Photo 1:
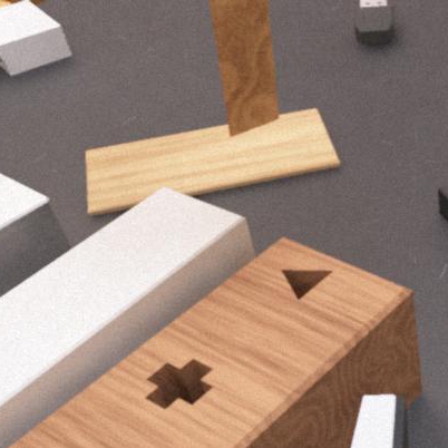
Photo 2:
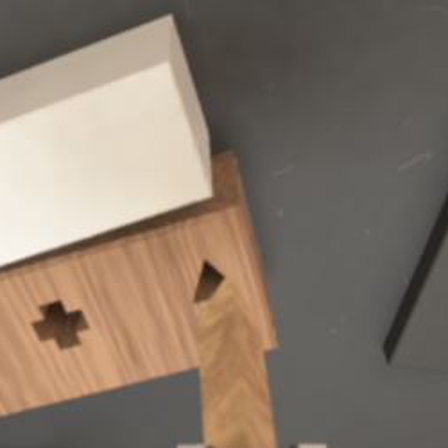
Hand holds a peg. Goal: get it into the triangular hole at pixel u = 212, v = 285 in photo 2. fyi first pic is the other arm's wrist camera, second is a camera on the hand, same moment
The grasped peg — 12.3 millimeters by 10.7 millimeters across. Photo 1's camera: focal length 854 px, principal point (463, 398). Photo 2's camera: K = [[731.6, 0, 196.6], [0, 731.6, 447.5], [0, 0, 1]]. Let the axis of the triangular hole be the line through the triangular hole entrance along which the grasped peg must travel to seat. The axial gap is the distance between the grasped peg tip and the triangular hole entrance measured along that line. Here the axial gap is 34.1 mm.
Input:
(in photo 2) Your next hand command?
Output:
Tilt the peg's tail end 9° towards the camera, pivoting on its tip. Twist it 17° counterclockwise, as seen from its tail end. Shift the peg 3.1 mm left and 15.6 mm away from the camera. Then push it straight in.
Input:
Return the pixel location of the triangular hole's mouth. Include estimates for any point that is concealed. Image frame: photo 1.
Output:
(304, 280)
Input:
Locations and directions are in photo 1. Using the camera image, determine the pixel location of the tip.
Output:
(246, 121)
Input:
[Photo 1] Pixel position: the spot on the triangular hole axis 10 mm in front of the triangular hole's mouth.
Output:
(297, 246)
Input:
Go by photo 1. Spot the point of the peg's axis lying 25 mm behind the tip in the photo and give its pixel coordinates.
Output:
(232, 13)
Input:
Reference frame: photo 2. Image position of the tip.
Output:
(227, 300)
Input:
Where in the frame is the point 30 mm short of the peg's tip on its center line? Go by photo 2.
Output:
(239, 412)
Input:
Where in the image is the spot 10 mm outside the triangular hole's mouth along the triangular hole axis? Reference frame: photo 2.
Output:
(214, 306)
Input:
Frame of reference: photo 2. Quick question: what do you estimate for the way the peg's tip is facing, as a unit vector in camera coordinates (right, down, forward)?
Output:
[-0.04, -0.77, 0.64]
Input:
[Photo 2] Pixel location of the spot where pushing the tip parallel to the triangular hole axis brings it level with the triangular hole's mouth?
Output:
(221, 224)
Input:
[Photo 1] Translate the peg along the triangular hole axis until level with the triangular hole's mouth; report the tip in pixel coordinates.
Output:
(276, 247)
